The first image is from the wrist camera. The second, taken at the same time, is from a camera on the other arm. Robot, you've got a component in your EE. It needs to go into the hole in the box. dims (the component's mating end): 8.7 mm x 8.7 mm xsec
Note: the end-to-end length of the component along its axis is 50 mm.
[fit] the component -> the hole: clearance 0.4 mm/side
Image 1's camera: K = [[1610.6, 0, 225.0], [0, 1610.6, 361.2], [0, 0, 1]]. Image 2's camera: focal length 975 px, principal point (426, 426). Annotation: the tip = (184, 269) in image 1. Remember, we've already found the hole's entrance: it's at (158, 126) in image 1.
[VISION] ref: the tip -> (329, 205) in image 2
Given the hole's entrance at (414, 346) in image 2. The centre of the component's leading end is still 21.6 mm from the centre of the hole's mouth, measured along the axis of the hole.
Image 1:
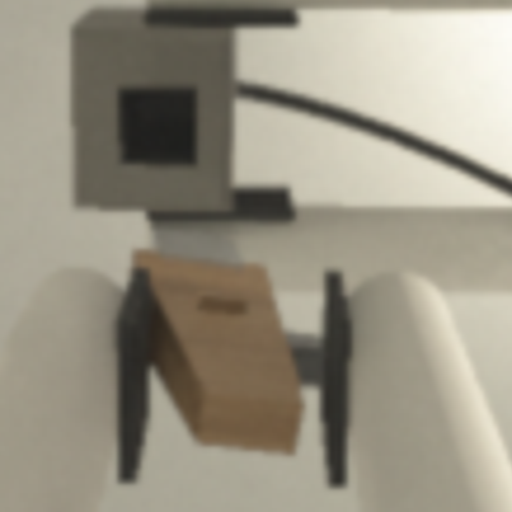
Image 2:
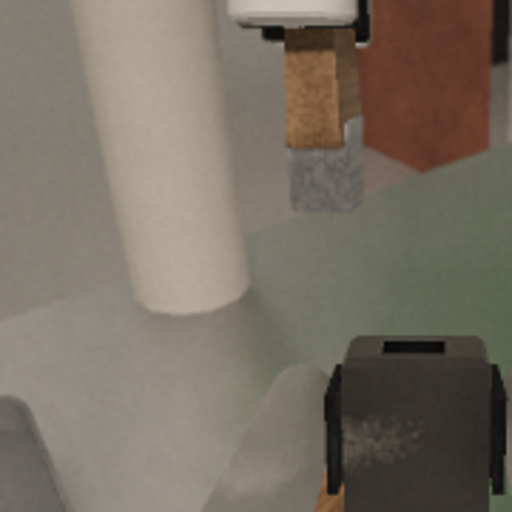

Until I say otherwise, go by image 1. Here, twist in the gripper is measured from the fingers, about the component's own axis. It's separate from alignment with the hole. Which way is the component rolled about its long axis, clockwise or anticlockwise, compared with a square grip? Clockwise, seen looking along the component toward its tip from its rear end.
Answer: Clockwise
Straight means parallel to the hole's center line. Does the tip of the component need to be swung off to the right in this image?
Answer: Yes.
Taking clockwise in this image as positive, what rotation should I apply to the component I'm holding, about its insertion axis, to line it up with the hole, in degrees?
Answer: -9°
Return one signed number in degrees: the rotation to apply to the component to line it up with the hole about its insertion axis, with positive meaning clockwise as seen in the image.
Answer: -9
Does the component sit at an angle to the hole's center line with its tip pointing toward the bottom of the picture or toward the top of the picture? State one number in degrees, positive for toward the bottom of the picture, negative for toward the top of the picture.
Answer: 0
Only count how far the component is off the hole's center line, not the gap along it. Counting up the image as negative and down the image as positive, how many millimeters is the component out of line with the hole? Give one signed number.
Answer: +12 mm
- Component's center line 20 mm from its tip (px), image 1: (206, 320)
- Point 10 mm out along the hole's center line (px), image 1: (152, 140)
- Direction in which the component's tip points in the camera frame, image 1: [-0.13, -0.30, 0.94]
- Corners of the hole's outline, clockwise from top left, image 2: (384, 340), (444, 340), (445, 353), (381, 353)
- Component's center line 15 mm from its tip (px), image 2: (323, 96)
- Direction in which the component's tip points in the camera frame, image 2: [0.00, 0.90, 0.43]
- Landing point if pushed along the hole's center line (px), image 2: (333, 352)
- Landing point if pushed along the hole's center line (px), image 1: (193, 225)
